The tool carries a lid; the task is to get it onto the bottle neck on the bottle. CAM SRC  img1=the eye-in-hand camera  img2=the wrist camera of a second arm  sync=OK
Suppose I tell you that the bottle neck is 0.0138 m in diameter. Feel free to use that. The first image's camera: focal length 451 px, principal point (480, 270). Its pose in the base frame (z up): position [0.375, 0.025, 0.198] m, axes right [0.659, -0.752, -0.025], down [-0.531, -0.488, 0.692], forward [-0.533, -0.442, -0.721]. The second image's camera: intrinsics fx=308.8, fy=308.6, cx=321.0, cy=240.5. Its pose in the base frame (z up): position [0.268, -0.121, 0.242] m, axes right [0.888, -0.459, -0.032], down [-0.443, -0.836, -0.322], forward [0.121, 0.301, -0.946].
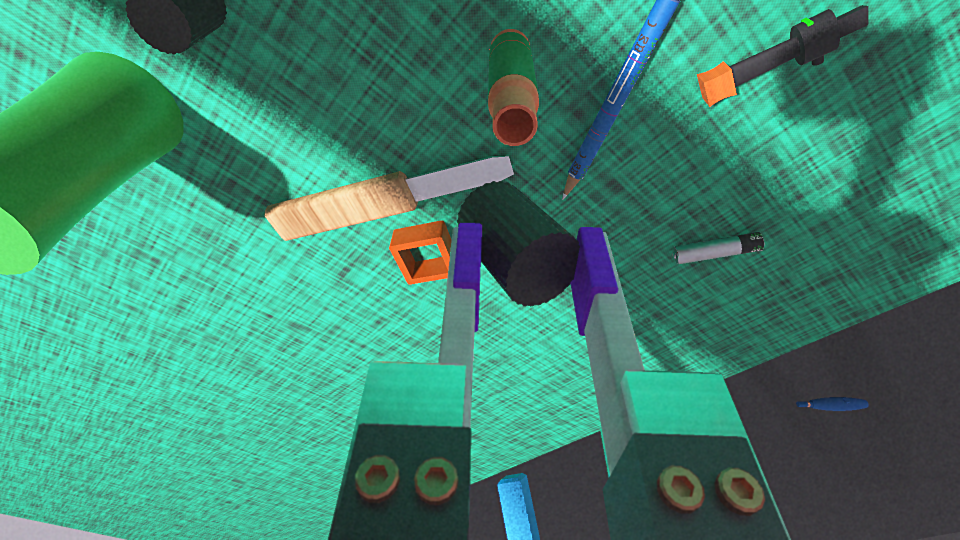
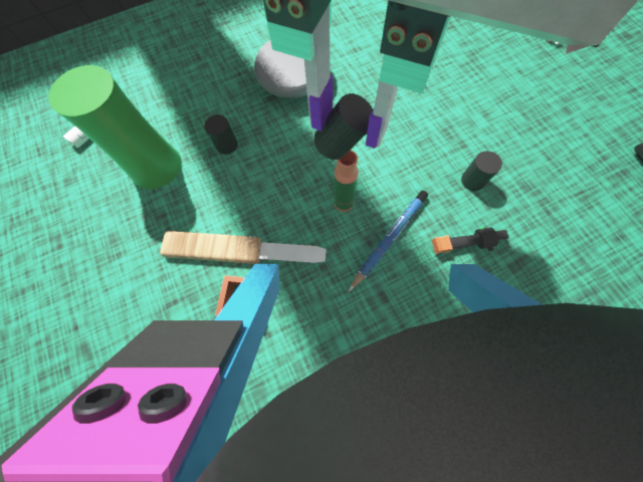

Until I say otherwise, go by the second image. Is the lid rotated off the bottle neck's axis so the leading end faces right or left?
left
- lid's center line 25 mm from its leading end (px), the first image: (536, 262)
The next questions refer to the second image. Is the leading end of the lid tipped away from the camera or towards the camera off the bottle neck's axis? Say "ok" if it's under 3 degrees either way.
ok
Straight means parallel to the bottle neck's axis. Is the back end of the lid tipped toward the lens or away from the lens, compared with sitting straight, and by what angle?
Toward the lens, 2.2°
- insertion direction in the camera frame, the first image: [0.03, -0.69, 0.72]
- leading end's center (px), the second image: (330, 143)
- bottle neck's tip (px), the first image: (514, 126)
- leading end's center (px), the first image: (490, 215)
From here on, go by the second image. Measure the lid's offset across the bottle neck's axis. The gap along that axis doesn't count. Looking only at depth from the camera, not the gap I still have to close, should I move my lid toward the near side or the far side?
Toward the far side.
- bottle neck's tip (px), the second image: (347, 157)
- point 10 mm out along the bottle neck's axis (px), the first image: (516, 142)
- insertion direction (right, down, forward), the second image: [0.03, 0.32, 0.95]
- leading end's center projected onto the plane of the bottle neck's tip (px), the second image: (330, 170)
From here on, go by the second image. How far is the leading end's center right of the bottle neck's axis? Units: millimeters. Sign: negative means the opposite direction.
-11
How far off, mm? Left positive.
11 mm
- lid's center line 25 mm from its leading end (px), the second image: (353, 116)
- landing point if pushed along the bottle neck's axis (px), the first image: (491, 162)
